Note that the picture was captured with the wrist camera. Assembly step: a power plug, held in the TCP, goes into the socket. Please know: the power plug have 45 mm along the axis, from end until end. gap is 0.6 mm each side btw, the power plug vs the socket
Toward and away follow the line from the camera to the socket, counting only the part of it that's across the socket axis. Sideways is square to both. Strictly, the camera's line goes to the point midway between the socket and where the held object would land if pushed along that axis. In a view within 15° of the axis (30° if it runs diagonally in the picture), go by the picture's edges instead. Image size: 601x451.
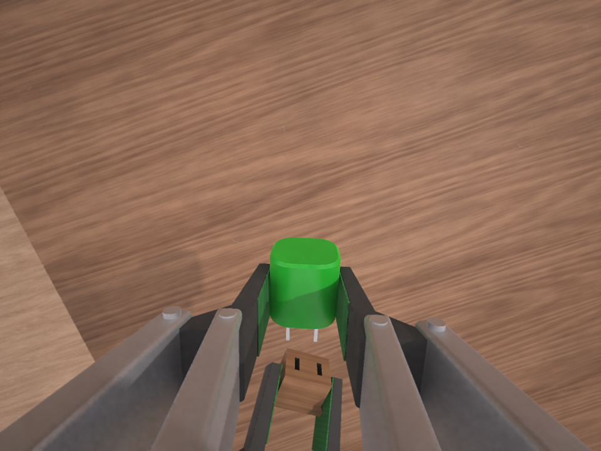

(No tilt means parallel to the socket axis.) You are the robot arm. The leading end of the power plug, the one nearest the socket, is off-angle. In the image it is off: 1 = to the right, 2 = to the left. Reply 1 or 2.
1

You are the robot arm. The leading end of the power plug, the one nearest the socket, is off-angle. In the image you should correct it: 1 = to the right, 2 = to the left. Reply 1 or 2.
2

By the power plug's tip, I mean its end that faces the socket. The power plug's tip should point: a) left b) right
a

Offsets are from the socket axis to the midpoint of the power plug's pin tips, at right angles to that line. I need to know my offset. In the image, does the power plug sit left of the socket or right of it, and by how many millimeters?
Left of it, 9.1 mm

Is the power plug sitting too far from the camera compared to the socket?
No

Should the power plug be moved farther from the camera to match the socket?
Yes
